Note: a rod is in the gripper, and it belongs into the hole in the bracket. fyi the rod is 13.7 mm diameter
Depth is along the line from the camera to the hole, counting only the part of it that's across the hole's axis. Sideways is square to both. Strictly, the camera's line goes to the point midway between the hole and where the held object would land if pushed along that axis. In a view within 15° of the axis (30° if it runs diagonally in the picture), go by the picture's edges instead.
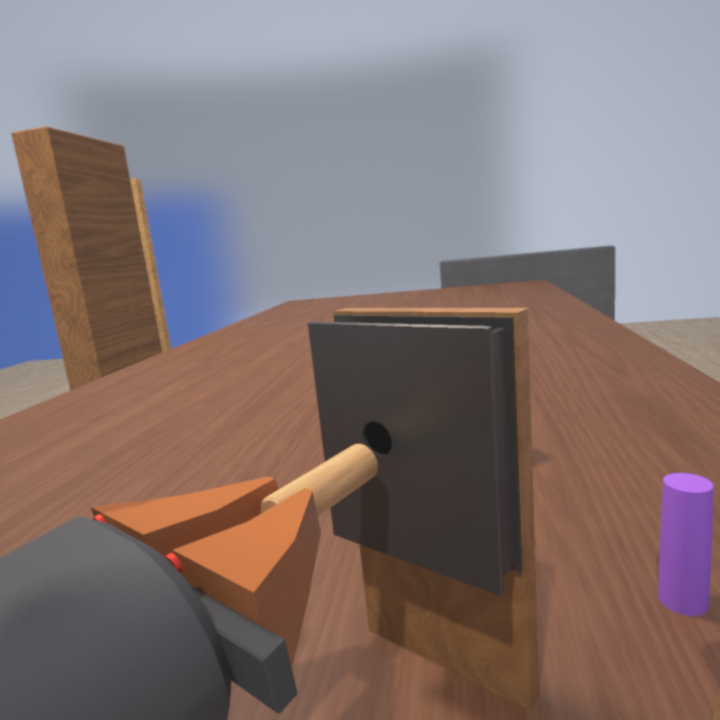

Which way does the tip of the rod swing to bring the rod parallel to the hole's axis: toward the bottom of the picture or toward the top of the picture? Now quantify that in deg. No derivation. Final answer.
1° down

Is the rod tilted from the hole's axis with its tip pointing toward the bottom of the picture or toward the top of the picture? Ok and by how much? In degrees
1° up

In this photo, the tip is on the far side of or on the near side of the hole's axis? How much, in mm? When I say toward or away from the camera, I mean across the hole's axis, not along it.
3.2 mm to the far side

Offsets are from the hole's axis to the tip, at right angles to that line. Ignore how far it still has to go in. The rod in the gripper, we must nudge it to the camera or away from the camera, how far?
To the camera, 3.2 mm.

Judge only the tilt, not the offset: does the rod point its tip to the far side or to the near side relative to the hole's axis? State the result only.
far side

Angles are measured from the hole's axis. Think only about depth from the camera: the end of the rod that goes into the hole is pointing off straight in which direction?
Away from the camera

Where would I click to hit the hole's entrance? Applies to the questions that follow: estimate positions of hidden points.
[376, 438]

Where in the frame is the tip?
[363, 460]

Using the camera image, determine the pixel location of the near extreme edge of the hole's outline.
[388, 431]

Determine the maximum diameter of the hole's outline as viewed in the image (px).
37

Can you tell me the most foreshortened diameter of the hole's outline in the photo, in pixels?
26

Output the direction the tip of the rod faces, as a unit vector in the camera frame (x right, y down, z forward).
[0.59, -0.24, 0.77]

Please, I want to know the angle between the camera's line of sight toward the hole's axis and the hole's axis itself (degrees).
44

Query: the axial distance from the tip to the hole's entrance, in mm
8.6

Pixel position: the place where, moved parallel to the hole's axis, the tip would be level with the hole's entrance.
[377, 452]

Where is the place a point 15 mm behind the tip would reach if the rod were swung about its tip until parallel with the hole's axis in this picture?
[337, 476]
